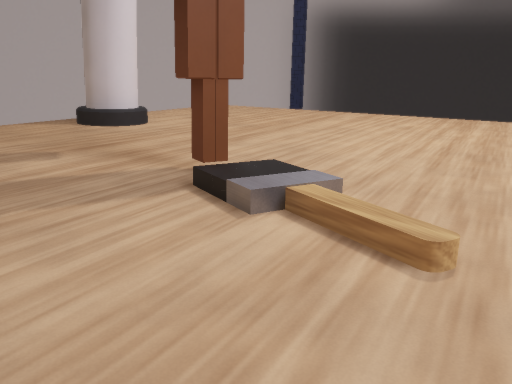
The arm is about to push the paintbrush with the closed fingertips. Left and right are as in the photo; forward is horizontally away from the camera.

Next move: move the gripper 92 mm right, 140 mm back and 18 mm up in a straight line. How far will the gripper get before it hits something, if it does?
About 30 mm
